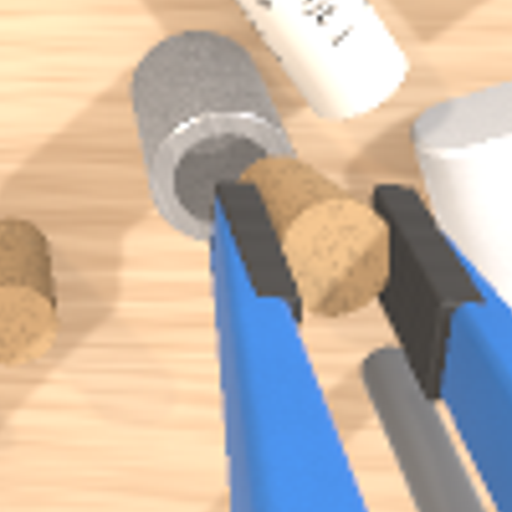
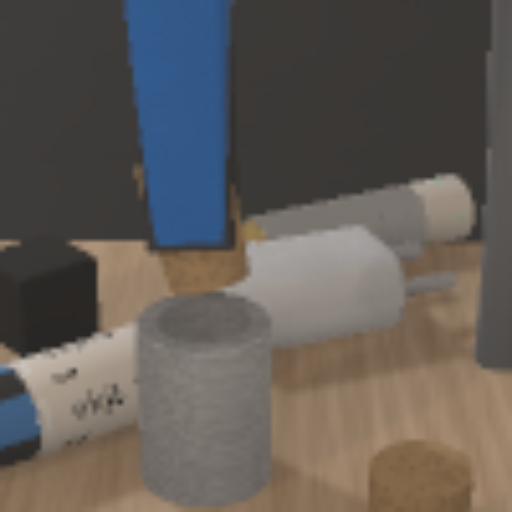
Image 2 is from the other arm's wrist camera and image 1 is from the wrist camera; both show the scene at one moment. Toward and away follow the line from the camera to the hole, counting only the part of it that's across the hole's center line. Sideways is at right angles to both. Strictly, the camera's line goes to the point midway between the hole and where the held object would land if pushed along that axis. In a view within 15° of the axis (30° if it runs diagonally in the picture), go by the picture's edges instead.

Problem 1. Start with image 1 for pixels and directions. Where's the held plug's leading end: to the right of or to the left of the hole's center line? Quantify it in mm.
right, 8 mm

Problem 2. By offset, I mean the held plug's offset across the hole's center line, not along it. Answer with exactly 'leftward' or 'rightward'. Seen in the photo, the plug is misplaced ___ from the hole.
rightward
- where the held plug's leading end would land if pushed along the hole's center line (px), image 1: (271, 186)

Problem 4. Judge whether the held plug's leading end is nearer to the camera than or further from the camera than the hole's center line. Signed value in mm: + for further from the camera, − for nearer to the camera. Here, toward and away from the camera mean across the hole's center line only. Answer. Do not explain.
4

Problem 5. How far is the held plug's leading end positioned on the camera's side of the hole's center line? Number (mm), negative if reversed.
-4
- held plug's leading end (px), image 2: (209, 279)
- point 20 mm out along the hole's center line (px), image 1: (245, 244)
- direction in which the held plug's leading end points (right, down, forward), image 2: [0.23, 0.95, 0.23]
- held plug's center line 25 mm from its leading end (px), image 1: (335, 257)
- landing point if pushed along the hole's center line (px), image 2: (209, 301)
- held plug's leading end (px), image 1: (277, 200)
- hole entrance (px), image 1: (224, 180)
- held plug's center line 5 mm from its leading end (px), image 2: (203, 256)
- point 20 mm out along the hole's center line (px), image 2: (201, 228)

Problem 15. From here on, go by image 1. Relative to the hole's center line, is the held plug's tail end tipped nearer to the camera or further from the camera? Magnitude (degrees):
nearer, 8°
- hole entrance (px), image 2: (203, 320)
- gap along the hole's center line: 5 mm

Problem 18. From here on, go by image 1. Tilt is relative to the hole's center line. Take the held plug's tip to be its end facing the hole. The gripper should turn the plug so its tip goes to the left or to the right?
So the tip goes to the right.

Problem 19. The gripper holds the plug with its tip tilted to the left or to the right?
The tip is tilted to the left.

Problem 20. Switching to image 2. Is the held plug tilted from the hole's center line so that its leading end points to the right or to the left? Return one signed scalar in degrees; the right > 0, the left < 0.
11
